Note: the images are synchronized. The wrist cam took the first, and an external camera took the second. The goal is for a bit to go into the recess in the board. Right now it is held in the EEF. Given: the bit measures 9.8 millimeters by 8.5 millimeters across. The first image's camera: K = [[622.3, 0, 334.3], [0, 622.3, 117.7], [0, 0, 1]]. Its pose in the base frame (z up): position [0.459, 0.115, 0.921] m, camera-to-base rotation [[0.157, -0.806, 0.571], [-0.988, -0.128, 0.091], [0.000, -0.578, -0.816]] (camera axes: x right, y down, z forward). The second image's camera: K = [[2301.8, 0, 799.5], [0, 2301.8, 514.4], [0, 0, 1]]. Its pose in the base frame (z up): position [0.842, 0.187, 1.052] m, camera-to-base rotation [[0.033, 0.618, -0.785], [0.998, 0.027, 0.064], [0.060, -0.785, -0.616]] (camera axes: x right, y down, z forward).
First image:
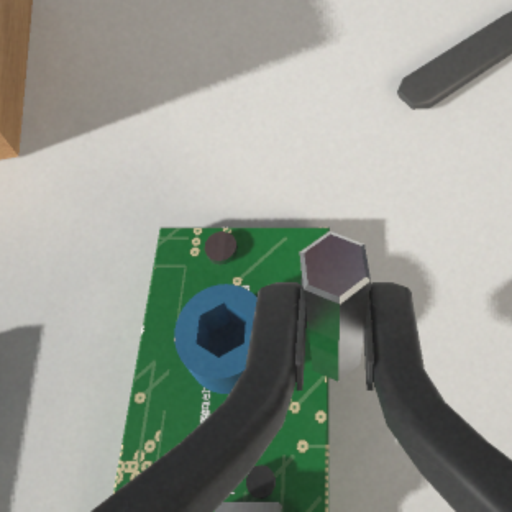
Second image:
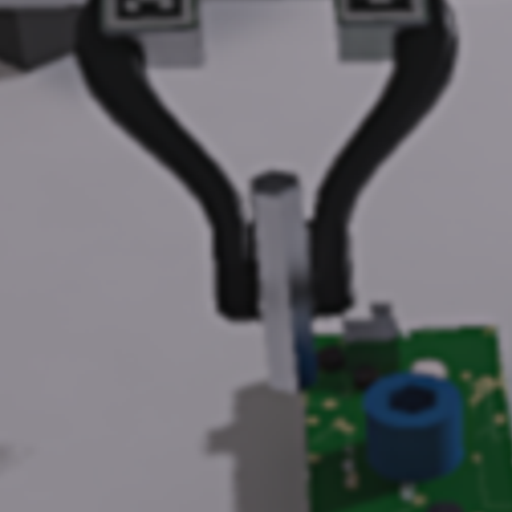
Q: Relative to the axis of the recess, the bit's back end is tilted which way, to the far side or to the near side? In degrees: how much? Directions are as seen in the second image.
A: 0°
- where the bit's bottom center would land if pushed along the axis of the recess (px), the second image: (294, 390)
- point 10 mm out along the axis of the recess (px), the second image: (410, 354)
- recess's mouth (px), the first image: (221, 329)
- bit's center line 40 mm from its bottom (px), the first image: (334, 271)
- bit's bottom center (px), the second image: (293, 380)
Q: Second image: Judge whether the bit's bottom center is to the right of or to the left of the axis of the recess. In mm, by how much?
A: left, 21 mm
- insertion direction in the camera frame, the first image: [0.00, 0.58, 0.82]
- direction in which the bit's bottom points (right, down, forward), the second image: [-0.06, 0.79, 0.62]
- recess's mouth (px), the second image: (412, 399)
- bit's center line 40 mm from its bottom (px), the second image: (275, 192)
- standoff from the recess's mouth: 2 mm
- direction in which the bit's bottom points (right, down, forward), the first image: [0.00, 0.58, 0.82]
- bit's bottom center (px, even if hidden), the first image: (334, 354)
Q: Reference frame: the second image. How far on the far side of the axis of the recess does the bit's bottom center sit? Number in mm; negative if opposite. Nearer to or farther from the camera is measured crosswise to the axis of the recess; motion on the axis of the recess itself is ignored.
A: +5
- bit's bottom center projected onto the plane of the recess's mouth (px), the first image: (334, 357)
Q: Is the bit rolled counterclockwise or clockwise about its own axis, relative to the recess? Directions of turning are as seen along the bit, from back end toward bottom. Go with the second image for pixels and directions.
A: counterclockwise
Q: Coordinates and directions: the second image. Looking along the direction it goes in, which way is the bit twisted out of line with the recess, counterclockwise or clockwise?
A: It's twisted 8° counterclockwise out of line.
